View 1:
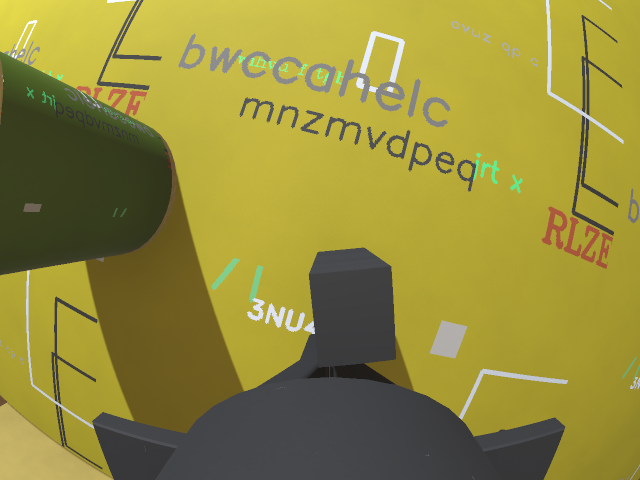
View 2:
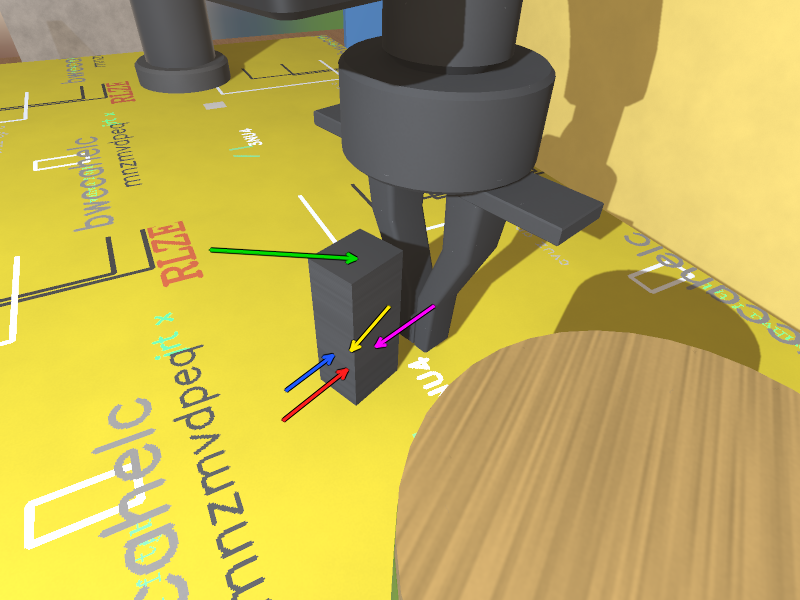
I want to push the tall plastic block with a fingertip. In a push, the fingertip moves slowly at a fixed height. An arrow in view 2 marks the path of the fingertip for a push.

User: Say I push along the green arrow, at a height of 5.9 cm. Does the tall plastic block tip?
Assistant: Yes.
